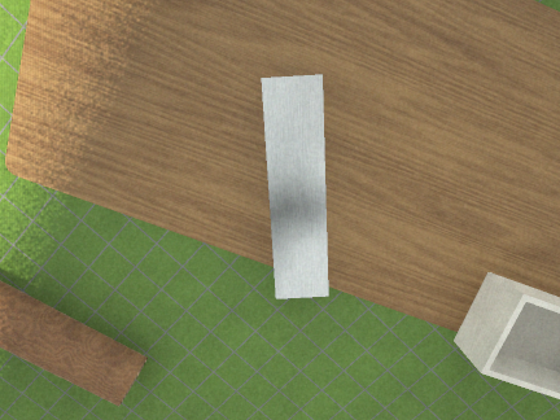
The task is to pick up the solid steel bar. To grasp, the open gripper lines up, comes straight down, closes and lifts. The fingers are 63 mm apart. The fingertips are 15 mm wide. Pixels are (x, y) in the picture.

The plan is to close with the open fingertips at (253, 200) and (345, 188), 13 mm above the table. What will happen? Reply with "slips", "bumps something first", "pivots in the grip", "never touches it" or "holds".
holds
